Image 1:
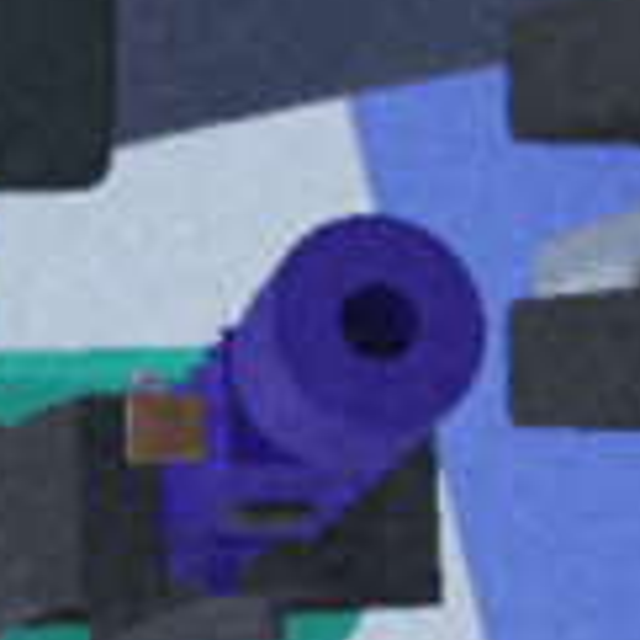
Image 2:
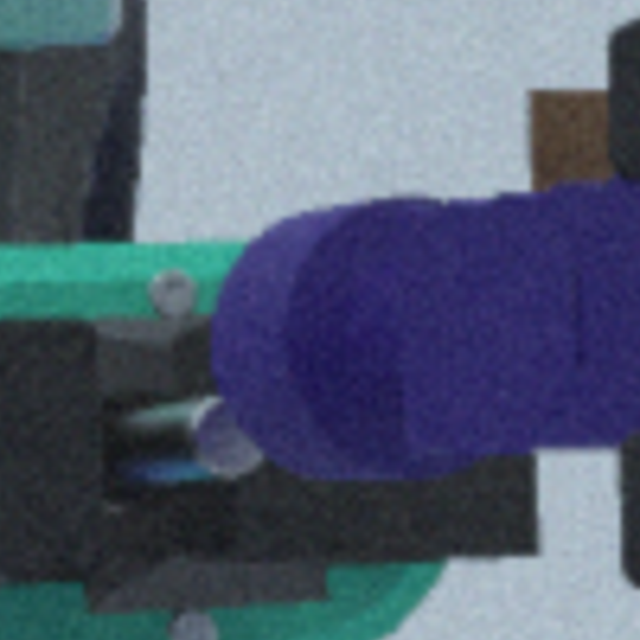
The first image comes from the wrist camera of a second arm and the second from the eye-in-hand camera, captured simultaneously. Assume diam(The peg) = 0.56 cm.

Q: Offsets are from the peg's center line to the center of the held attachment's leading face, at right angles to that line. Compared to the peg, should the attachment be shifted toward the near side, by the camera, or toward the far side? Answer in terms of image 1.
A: Toward the far side, 4.5 mm.
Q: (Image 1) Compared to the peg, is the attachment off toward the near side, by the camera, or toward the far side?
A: Toward the near side, 4.5 mm.
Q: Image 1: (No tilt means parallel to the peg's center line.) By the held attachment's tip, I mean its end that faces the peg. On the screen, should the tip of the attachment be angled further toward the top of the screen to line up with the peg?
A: No
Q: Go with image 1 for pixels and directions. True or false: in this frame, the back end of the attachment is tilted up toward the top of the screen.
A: False
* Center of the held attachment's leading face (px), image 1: (378, 321)
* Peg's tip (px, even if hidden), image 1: (570, 275)
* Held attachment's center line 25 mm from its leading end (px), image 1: (297, 408)
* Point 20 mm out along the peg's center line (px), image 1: (471, 307)
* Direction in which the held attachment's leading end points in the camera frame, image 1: [0.30, -0.25, -0.92]
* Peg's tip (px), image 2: (230, 435)
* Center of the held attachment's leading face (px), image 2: (333, 344)
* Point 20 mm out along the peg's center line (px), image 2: (303, 424)
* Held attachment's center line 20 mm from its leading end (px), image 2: (485, 330)
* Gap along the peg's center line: 27.3 mm
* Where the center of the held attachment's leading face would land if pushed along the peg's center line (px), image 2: (230, 367)
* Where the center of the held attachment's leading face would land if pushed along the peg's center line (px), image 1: (503, 279)
